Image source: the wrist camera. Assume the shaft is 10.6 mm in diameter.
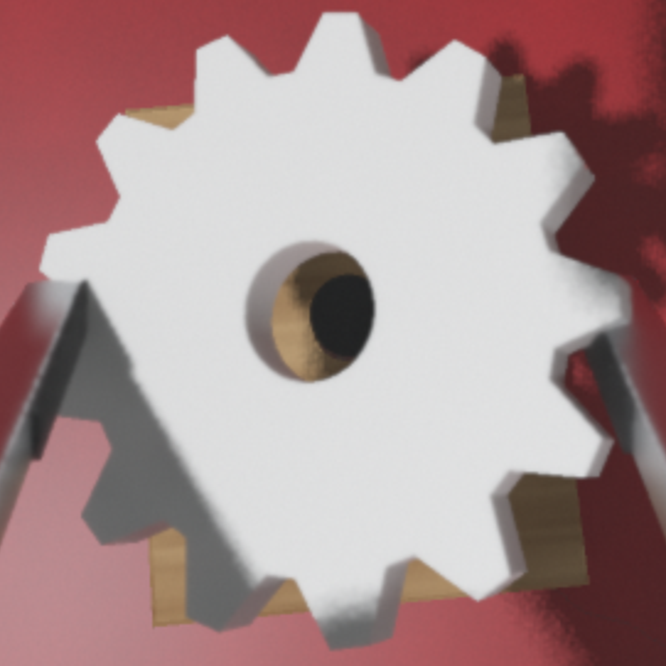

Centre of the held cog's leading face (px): (334,318)
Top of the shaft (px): (349,315)
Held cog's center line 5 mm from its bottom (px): (318,313)
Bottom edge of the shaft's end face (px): (349,356)
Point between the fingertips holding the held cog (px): (330,295)
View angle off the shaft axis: 2°
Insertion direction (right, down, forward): [0.00, 0.28, 0.96]
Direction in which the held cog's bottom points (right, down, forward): [0.31, 0.32, 0.90]
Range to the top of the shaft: 20.4 cm
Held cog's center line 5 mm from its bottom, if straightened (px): (334,316)
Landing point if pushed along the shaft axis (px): (333,334)
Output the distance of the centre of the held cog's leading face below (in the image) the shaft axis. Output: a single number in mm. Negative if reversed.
2.4
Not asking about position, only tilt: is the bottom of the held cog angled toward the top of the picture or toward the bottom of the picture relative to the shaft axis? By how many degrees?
Down, 3°
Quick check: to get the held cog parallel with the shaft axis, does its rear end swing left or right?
Right
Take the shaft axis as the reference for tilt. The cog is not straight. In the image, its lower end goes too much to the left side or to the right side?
right
